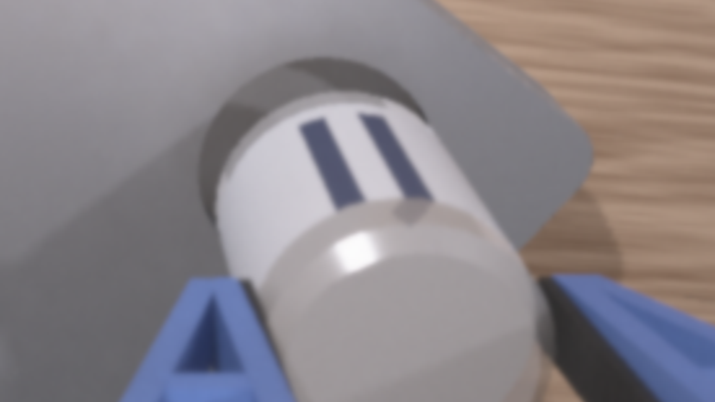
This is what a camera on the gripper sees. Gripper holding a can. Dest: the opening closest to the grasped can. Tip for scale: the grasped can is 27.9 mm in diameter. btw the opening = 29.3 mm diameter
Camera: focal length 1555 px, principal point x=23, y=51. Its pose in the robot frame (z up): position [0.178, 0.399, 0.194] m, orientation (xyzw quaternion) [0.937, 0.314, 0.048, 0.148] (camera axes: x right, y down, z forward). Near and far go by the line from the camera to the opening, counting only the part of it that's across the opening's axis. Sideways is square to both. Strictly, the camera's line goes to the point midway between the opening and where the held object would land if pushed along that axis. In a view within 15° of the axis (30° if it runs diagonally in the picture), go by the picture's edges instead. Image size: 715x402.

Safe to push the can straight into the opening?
Yes. It's lined up and straight, so slide it straight in.

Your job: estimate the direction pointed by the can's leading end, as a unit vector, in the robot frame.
[0.00, 0.00, -1.00]

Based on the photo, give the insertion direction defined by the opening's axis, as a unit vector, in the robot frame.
[0.00, 0.00, -1.00]

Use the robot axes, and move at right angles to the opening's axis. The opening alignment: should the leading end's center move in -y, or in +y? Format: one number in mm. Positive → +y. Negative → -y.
0

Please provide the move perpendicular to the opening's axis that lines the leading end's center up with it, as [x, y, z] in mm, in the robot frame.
[-0.2, -0.3, 0.0]
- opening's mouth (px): x=316, y=170
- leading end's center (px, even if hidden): x=332, y=197
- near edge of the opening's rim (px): x=269, y=69
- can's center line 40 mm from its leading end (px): x=410, y=368
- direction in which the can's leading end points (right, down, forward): [0.01, -0.31, 0.95]
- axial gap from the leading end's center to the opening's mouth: 9 mm
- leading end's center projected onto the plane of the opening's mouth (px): x=319, y=169
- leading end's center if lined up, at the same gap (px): x=330, y=198
